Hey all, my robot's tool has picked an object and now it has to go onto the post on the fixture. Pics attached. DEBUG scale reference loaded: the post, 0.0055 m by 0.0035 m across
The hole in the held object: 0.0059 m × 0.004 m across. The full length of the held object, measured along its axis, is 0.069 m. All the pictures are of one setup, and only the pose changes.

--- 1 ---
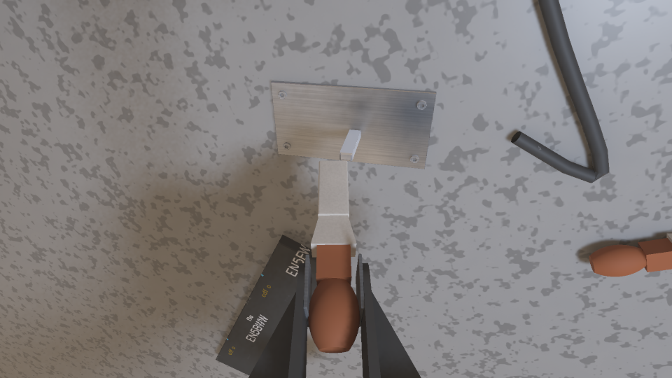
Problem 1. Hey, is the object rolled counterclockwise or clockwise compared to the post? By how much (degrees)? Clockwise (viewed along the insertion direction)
2.4° clockwise
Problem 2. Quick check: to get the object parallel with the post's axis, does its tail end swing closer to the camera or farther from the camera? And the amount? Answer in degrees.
16.2° closer
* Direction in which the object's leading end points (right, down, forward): [-0.01, -0.81, 0.58]
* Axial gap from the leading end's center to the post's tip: 0.010 m

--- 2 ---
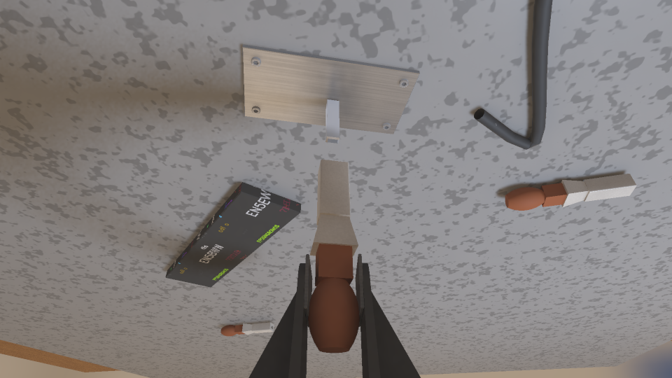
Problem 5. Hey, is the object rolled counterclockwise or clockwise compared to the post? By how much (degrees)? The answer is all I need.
0.0°
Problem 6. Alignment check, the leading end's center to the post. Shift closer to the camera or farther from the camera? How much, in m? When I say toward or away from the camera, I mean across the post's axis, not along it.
0.000 m
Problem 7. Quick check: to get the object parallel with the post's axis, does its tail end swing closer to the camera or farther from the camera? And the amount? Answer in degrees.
0.0°
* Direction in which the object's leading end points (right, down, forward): [-0.01, -0.81, 0.58]
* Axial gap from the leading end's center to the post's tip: 0.014 m

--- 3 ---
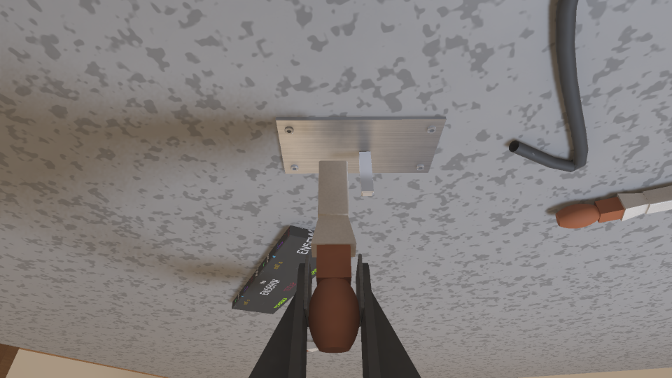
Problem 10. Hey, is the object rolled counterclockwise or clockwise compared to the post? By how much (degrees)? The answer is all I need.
0.0°
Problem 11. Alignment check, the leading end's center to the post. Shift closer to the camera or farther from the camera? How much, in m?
0.020 m farther
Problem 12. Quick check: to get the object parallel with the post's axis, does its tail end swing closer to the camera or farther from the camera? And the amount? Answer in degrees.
0.0°
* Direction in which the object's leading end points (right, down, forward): [-0.01, -0.81, 0.58]
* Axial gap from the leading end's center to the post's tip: 0.000 m
